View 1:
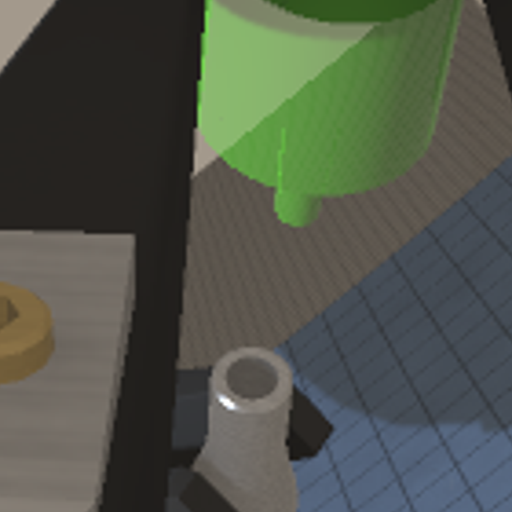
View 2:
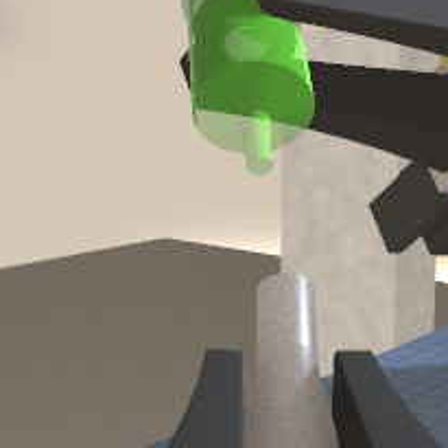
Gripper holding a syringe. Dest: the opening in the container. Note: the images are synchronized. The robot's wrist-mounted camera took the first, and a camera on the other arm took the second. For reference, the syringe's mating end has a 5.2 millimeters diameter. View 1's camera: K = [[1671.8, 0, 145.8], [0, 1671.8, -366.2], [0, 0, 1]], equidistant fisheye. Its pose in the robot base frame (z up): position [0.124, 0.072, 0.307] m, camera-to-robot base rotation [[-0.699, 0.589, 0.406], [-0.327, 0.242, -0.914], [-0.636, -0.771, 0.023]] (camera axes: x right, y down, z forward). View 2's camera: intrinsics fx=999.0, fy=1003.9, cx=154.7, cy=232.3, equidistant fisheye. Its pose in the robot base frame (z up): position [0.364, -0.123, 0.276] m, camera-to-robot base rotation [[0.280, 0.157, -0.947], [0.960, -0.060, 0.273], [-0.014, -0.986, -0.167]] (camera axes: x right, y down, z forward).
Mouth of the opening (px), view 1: (252, 377)
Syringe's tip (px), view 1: (297, 210)
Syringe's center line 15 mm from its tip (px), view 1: (315, 101)
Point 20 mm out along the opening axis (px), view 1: (261, 269)
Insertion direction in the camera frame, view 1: [0.00, 0.85, 0.53]
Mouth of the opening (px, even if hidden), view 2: (285, 289)
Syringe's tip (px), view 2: (260, 166)
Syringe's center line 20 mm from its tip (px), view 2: (251, 89)
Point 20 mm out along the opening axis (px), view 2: (282, 190)
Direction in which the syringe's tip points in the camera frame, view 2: [0.01, 0.75, -0.66]
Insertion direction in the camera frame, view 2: [-0.06, 0.76, -0.64]
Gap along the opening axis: 2.68 cm
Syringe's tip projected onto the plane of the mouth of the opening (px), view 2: (262, 295)
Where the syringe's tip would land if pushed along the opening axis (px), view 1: (280, 361)
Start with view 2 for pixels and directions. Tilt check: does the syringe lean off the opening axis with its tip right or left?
Right
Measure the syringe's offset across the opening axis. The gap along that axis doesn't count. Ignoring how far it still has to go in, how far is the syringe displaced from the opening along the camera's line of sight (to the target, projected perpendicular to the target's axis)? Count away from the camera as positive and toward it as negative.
+1.3 mm
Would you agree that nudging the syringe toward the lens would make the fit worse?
No
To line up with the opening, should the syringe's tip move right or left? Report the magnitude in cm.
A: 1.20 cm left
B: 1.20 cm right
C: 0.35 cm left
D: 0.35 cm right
D
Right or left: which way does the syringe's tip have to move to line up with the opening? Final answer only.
Right
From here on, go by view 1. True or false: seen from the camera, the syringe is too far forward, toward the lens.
False
